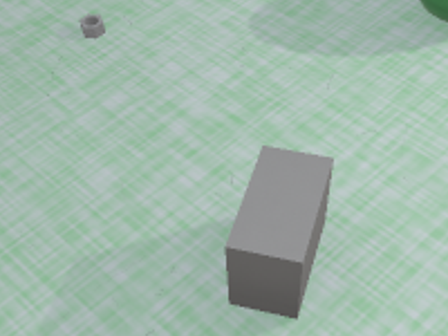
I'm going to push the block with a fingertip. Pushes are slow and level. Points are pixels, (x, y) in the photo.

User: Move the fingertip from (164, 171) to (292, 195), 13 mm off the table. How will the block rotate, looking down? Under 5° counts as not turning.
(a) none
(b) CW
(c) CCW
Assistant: b
